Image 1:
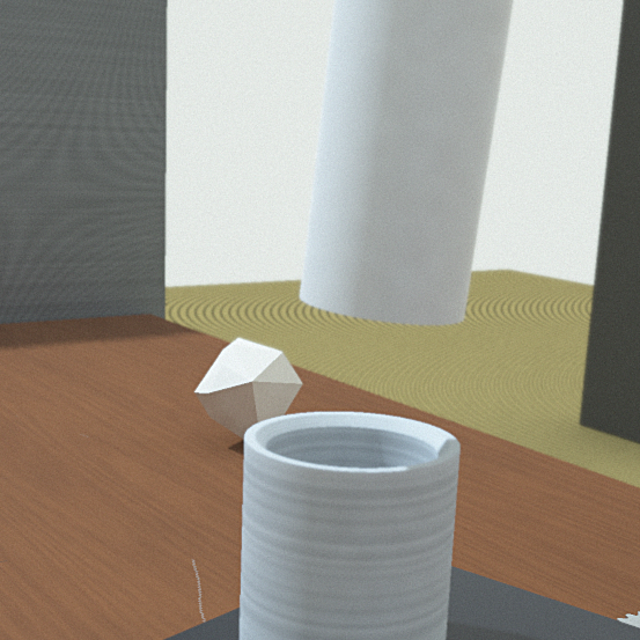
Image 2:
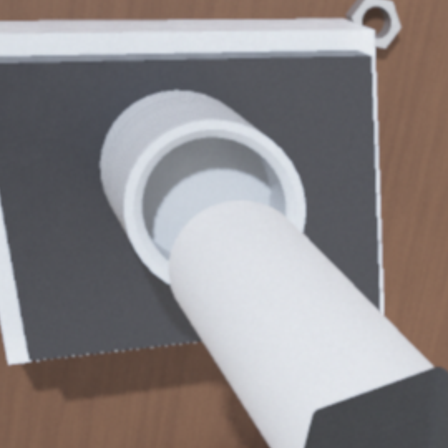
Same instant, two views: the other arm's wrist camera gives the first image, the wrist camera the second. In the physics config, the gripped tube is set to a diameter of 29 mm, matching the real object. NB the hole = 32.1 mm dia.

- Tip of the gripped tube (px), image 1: (382, 306)
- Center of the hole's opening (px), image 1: (352, 439)
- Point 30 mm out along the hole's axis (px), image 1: (360, 277)
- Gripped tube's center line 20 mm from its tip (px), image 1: (397, 191)
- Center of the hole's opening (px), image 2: (217, 211)
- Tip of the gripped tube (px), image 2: (239, 268)
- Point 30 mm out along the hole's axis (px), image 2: (247, 245)
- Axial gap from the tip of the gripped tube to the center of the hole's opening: 25.6 mm
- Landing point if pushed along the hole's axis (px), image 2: (215, 237)
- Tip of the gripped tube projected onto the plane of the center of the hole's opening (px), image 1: (374, 447)
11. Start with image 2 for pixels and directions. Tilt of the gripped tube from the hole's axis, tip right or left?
Left
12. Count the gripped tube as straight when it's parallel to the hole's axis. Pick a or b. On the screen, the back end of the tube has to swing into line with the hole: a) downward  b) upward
b
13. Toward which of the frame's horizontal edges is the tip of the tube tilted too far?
Toward the top edge
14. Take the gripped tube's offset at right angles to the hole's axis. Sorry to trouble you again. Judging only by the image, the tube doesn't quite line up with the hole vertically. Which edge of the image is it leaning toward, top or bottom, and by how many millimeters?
Bottom, 5.9 mm
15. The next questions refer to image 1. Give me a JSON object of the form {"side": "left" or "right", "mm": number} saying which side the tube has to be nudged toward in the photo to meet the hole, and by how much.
{"side": "left", "mm": 4.0}
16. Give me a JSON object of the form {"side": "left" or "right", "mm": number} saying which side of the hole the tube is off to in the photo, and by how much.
{"side": "right", "mm": 4.0}
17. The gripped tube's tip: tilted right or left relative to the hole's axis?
Left
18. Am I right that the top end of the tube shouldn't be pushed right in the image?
Yes
